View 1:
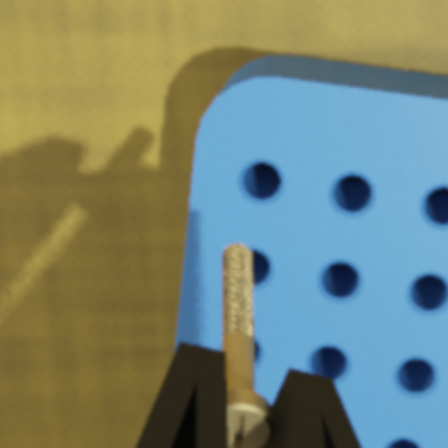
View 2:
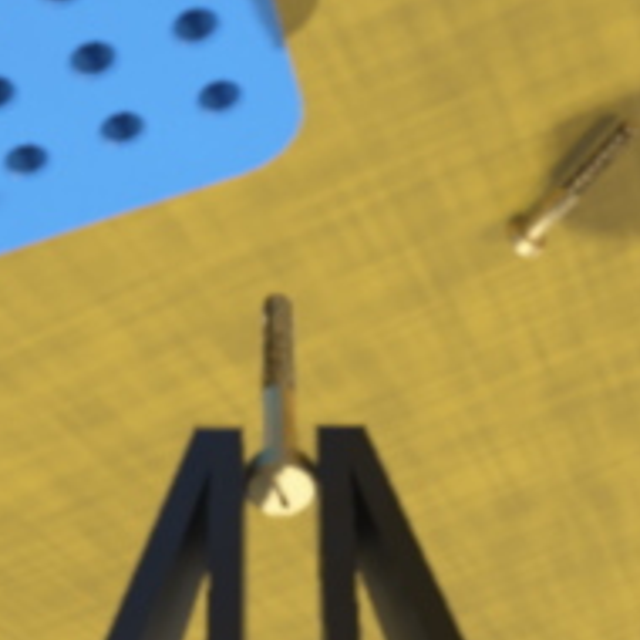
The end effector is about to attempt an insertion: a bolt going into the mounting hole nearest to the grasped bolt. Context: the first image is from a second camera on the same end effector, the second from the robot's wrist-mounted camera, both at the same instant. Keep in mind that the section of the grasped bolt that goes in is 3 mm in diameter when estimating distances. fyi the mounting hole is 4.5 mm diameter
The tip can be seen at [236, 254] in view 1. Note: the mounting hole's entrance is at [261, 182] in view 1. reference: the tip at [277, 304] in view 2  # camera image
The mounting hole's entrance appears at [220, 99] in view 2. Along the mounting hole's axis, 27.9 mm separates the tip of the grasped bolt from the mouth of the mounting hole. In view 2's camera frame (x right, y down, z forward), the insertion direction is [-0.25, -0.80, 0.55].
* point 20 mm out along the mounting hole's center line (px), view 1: [243, 226]
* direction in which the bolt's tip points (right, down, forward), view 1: [-0.04, -0.62, 0.79]
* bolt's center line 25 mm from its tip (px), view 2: [280, 490]
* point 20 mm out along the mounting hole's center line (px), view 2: [263, 243]
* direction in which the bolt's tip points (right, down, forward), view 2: [-0.04, -0.62, 0.79]
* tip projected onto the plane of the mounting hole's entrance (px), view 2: [215, 95]
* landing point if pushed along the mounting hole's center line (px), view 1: [263, 188]

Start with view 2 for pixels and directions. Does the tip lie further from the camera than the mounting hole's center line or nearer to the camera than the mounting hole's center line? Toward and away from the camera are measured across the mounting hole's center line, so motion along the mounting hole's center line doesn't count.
nearer

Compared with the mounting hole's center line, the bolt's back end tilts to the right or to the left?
left

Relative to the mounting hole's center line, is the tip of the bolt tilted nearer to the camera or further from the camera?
further
